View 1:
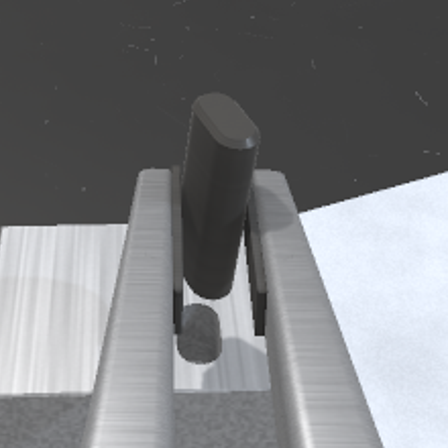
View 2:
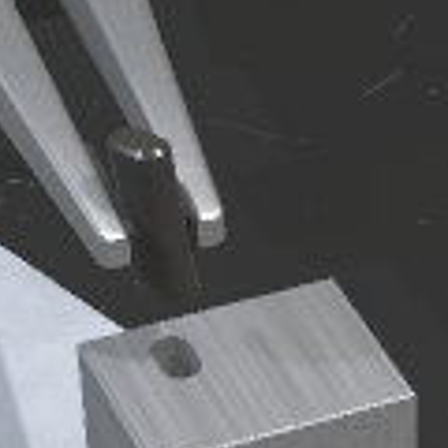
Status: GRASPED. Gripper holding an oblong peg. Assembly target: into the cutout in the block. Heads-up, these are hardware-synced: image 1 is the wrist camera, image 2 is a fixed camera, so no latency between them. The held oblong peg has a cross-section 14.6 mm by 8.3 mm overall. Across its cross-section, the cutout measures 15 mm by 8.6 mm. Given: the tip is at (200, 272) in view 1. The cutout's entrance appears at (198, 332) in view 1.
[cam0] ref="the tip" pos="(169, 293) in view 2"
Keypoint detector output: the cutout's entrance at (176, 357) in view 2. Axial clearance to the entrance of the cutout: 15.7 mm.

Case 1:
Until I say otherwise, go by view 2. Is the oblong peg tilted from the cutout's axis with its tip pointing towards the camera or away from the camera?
Towards
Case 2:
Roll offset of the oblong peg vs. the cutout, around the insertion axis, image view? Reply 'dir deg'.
ccw 25
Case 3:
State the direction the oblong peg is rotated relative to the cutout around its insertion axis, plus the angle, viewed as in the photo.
counterclockwise, 25°
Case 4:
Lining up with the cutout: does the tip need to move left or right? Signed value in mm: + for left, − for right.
-0.4
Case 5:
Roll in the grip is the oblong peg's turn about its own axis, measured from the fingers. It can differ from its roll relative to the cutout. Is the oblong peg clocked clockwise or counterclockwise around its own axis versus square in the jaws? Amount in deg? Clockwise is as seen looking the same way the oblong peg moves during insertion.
27° counterclockwise
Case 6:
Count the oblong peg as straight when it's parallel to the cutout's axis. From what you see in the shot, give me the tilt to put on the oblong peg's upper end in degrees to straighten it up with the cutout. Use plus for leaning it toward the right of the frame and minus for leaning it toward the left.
6°
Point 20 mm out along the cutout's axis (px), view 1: (200, 249)
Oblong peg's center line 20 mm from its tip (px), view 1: (214, 190)
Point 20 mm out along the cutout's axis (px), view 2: (170, 279)
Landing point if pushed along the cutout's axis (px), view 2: (174, 353)
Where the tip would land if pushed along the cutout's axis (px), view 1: (198, 338)
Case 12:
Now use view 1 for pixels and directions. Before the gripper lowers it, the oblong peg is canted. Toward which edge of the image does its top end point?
Right
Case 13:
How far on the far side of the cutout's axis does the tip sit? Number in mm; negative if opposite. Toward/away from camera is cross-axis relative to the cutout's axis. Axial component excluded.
-1.3
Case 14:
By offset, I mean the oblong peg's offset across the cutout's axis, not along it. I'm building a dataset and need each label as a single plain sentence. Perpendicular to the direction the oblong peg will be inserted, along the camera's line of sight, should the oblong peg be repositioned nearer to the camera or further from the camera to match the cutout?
It should be repositioned further from the camera.
